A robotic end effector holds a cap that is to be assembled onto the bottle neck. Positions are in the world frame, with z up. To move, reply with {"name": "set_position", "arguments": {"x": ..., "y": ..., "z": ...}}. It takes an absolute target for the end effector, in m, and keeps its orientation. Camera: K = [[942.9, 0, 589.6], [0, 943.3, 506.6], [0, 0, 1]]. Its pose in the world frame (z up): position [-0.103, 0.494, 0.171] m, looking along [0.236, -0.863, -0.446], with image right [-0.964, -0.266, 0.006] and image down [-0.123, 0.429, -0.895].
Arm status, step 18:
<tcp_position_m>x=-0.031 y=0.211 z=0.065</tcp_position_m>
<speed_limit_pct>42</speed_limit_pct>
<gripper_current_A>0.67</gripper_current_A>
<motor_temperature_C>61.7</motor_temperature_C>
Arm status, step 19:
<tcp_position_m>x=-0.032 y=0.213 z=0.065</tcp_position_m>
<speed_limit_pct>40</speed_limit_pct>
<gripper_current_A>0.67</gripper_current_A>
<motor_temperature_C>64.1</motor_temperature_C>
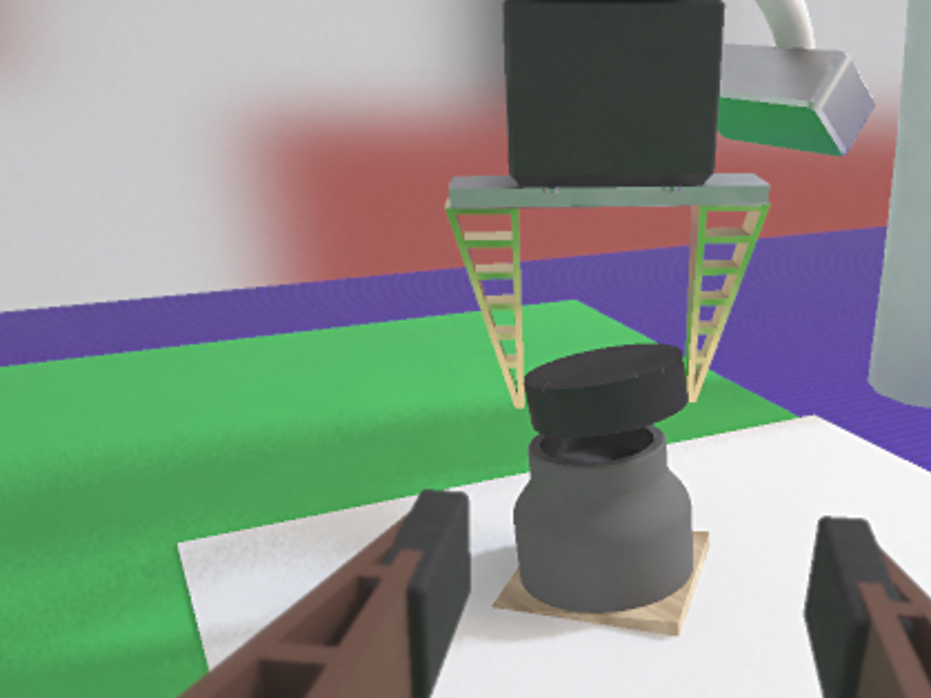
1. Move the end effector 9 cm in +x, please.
{"name": "set_position", "arguments": {"x": 0.058, "y": 0.213, "z": 0.065}}

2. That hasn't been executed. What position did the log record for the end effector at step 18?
x=-0.031 y=0.211 z=0.065
